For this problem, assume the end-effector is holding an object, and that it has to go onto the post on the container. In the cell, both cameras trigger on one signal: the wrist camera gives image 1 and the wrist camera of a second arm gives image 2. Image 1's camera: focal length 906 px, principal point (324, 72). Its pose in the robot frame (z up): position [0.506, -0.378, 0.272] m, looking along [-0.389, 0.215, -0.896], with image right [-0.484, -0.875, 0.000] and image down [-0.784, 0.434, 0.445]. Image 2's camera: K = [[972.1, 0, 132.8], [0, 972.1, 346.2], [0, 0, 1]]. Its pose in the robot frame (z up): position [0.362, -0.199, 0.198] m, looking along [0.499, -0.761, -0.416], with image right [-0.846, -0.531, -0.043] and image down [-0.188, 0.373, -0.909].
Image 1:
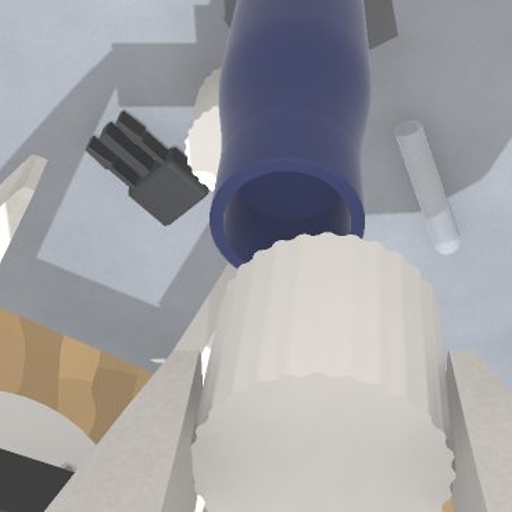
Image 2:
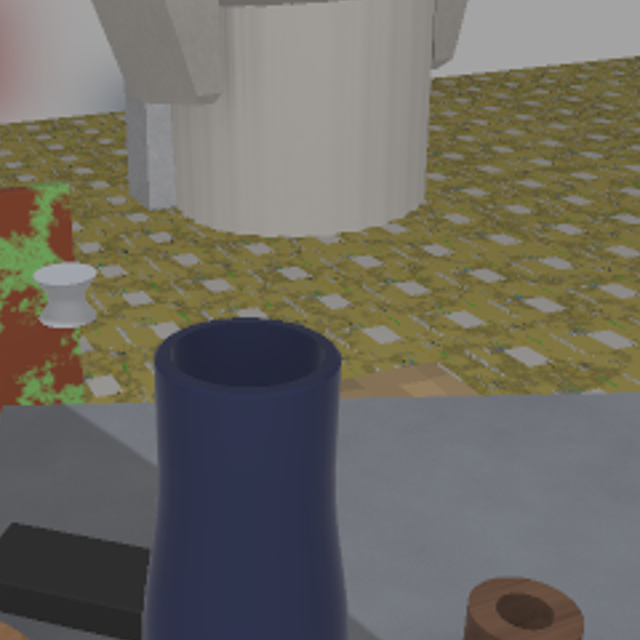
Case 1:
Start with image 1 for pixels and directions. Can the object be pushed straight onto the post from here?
Not yet. Tilt the object's rear end 3° to the right, pivoting on its leading end. Shift the object 7.8 mm to the left and 1.5 mm toward the viewer. Then slide it straight on.
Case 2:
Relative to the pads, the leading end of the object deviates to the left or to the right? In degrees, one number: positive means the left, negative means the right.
-3
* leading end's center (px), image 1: (329, 322)
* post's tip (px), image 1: (287, 225)
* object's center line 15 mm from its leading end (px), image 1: (325, 392)
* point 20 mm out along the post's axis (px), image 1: (282, 297)
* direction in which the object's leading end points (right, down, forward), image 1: [0.05, -0.45, 0.89]
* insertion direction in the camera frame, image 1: [0.00, -0.44, 0.90]
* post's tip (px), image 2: (246, 352)
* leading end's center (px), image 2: (297, 195)
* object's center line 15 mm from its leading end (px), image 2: (297, 92)
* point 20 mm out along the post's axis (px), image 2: (247, 229)
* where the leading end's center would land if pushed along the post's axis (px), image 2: (293, 344)
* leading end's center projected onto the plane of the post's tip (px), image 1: (329, 232)
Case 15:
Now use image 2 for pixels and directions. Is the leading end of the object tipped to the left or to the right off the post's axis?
right
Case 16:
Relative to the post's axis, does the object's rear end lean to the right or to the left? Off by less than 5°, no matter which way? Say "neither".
neither
